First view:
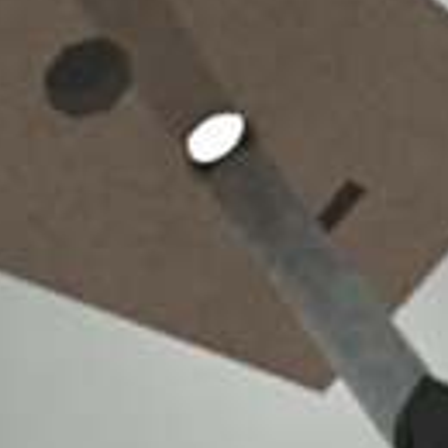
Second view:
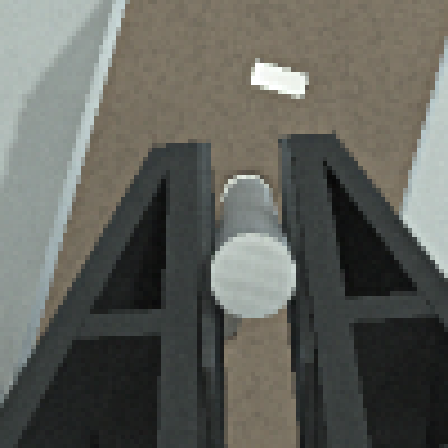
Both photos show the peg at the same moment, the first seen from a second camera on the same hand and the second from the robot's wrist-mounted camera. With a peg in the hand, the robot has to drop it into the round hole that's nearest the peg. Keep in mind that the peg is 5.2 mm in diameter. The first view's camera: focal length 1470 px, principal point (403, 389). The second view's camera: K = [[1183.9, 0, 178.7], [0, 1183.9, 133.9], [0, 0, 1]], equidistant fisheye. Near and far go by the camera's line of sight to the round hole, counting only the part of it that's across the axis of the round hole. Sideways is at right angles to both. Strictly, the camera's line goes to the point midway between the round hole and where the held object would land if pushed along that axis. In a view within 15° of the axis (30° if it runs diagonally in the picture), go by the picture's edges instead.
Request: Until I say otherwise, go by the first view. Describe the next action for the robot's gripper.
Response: It's lined up and straight, so slide it straight in.
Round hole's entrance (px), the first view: (223, 151)
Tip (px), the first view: (241, 176)
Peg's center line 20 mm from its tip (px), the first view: (364, 345)
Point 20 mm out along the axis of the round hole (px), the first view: (342, 314)
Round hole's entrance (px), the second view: (246, 199)
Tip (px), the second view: (248, 201)
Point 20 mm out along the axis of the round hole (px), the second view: (247, 216)
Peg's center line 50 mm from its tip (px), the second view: (251, 262)
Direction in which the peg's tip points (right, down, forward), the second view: [0.05, -0.02, 1.00]
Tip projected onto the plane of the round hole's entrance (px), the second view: (247, 199)
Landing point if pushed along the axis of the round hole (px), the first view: (223, 152)
